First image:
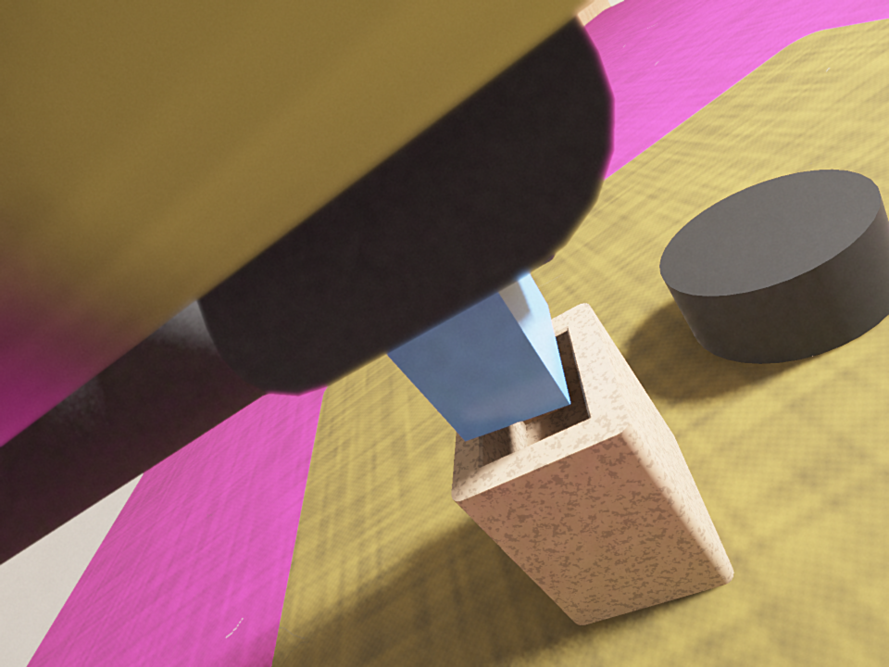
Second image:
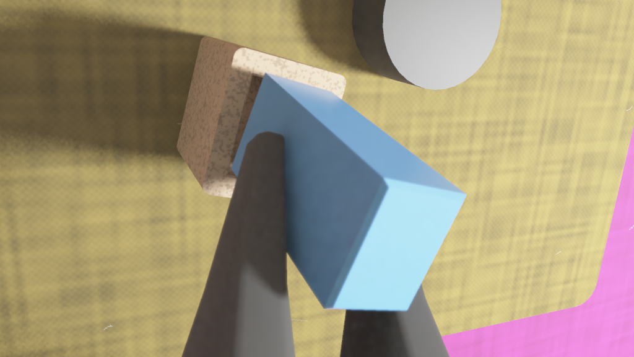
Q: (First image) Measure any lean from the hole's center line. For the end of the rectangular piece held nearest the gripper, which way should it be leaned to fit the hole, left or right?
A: left
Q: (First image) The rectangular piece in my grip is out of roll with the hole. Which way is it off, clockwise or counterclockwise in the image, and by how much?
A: Clockwise, by 2°.
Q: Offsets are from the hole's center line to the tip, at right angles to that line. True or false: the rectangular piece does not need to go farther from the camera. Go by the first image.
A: True
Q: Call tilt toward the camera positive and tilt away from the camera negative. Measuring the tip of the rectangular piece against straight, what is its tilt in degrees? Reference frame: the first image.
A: -11°
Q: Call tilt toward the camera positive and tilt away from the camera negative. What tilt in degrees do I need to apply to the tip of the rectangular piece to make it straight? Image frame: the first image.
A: +11°
